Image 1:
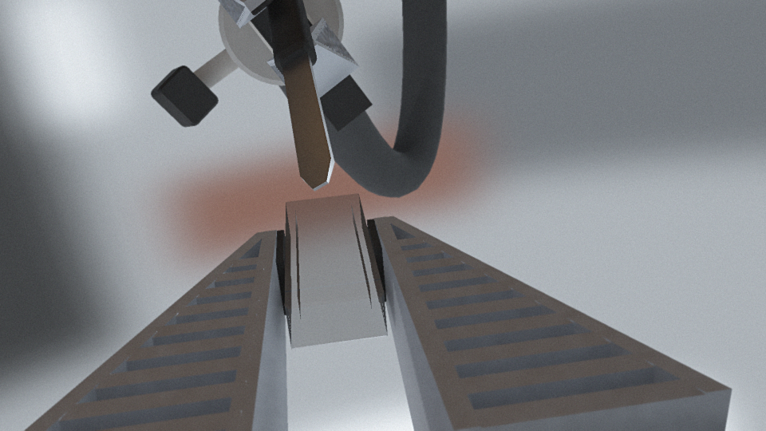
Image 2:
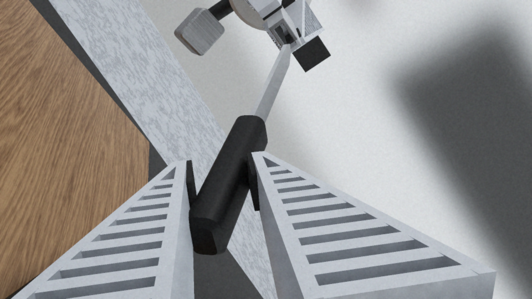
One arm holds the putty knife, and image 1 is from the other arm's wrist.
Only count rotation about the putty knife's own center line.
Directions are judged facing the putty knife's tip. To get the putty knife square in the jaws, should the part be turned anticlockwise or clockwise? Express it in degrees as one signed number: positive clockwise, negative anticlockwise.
-6
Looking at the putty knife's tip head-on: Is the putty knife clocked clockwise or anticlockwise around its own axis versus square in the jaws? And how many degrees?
6° clockwise
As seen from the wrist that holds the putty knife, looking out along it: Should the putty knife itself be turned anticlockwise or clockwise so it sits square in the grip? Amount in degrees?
6° clockwise
